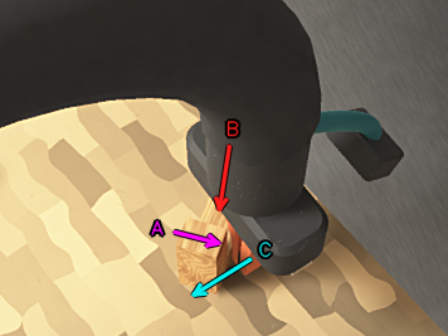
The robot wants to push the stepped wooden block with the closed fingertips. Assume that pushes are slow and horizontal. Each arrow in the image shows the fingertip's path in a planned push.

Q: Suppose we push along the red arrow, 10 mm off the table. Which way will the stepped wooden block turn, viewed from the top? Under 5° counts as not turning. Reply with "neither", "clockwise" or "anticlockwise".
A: neither
